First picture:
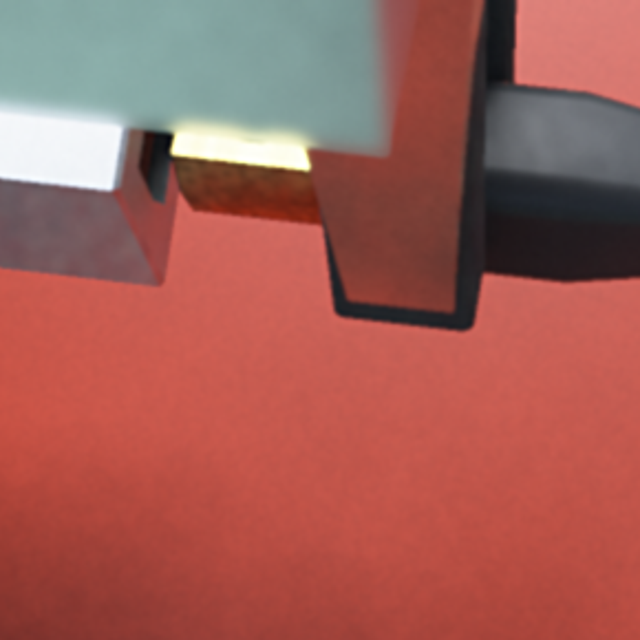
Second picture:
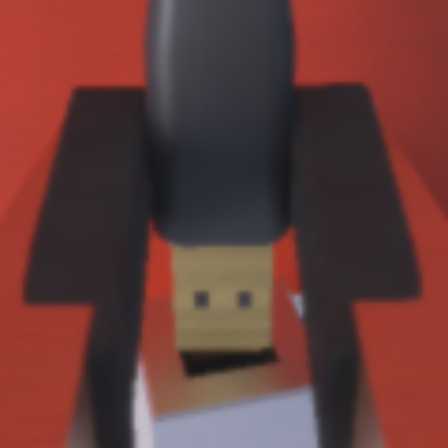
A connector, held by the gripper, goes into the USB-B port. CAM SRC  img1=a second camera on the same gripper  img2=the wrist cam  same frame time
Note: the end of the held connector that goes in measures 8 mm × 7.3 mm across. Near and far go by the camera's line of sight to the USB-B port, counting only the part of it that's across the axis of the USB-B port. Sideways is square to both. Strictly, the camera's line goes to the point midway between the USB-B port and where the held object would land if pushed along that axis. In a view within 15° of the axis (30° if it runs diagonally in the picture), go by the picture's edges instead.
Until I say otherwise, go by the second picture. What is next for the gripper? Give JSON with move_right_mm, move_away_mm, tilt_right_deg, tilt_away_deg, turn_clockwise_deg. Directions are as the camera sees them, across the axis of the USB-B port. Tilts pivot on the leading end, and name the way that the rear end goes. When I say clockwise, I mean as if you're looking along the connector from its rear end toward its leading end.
{"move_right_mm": 0.0, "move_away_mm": -0.1, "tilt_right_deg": 0, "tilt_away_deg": 0, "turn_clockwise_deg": -13}
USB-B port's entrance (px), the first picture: (159, 141)
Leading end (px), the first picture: (188, 145)
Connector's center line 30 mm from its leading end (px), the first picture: (595, 191)
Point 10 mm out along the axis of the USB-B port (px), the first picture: (293, 156)
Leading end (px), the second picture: (222, 320)
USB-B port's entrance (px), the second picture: (223, 340)
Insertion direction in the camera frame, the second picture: [0.01, 0.86, 0.50]
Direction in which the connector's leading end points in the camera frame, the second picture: [0.01, 0.86, 0.50]
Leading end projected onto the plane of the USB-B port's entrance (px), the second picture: (223, 339)
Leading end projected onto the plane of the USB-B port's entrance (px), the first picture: (159, 141)
